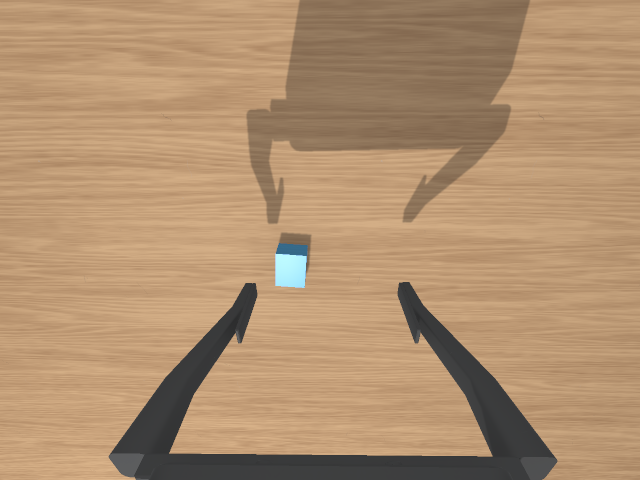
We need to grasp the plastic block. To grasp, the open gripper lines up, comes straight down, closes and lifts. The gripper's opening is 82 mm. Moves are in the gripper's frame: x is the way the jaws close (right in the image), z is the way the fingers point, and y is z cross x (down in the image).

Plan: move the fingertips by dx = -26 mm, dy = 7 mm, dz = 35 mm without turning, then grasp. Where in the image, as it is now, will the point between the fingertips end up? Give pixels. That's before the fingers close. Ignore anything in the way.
[290, 265]

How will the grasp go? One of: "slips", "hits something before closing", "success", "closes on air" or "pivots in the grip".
success
